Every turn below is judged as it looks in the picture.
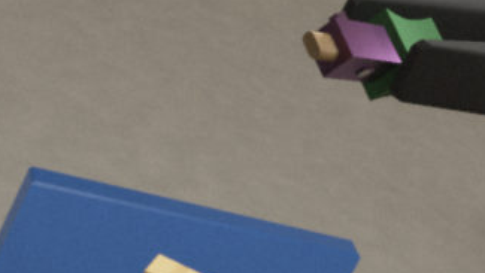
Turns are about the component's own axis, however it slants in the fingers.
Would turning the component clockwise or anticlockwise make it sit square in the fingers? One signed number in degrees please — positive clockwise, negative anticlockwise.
-27

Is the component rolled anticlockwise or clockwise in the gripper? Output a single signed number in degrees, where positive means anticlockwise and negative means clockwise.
-27
